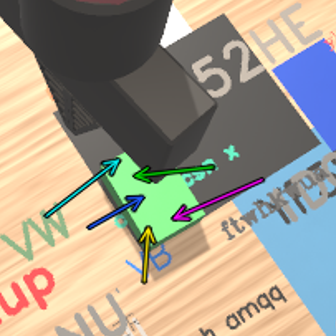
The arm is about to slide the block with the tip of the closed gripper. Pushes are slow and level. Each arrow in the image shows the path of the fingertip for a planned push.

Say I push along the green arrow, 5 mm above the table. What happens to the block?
It slides, and turns counterclockwise by about 30° (seen from above).
